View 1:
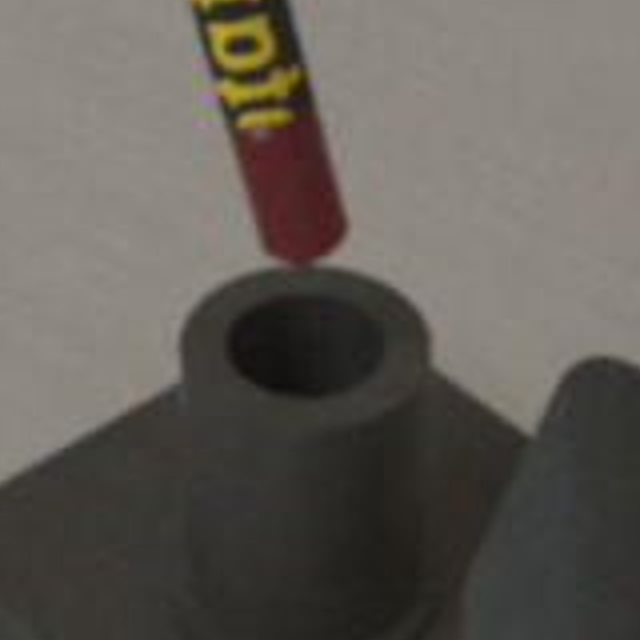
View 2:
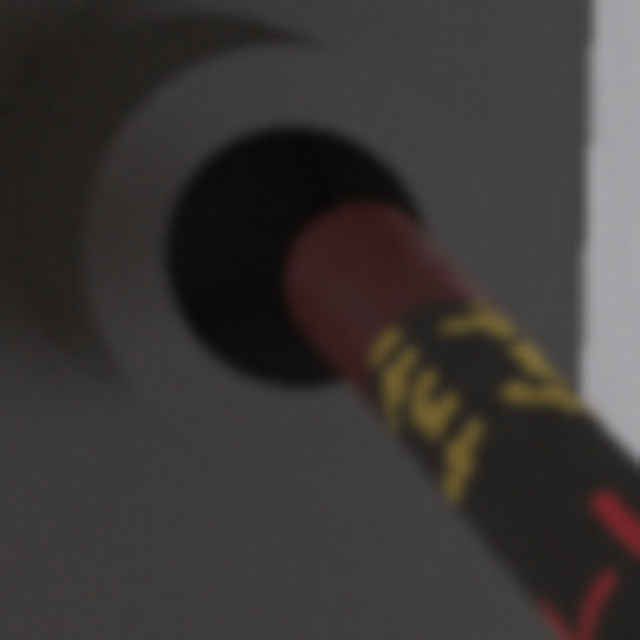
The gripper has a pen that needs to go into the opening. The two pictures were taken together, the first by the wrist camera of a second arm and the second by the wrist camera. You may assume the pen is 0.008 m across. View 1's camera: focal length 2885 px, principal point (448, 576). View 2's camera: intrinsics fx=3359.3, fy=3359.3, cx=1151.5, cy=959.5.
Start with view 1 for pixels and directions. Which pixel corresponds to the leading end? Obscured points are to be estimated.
(307, 244)
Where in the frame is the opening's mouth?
(306, 344)
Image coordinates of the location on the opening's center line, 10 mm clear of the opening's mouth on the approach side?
(306, 259)
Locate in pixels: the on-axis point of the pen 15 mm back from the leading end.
(267, 100)
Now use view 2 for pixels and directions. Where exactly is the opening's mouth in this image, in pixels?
(298, 258)
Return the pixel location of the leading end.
(355, 271)
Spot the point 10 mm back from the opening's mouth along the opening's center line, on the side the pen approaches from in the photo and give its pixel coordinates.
(332, 282)
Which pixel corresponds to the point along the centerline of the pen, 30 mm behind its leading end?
(554, 494)
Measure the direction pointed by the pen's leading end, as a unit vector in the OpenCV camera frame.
[-0.48, -0.49, 0.73]
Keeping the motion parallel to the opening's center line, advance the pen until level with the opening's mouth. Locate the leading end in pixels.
(311, 243)
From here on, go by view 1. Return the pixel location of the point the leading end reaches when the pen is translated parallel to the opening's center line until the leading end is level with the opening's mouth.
(307, 352)
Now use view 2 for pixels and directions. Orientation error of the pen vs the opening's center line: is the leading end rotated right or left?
left
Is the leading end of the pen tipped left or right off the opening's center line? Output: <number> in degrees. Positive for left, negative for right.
6
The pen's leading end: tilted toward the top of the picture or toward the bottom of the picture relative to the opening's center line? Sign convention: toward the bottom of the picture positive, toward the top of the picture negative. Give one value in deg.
-13
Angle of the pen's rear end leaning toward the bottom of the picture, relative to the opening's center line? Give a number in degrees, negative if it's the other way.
13
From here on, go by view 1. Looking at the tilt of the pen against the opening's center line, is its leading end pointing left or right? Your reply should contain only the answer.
right
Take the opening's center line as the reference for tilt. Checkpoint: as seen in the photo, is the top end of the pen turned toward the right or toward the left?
left
